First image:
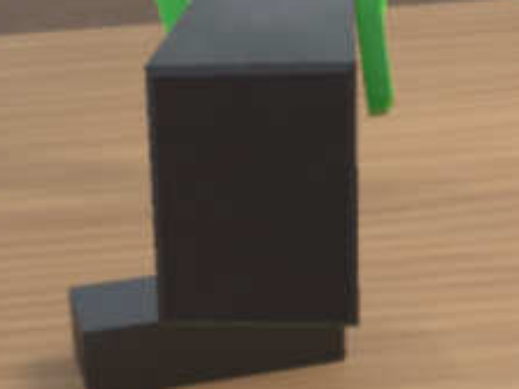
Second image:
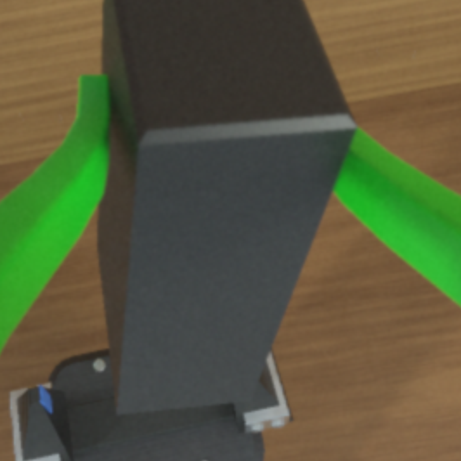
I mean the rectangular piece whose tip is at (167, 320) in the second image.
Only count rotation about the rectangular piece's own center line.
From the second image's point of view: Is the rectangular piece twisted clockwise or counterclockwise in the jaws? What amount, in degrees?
Counterclockwise, 7°
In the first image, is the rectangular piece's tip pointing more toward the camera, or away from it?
Toward
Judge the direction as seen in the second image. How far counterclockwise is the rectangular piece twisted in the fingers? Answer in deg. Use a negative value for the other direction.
7
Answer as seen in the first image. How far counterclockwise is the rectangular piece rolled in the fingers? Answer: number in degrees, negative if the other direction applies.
-7
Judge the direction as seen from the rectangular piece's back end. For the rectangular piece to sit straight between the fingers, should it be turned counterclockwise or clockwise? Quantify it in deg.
Clockwise, 7°
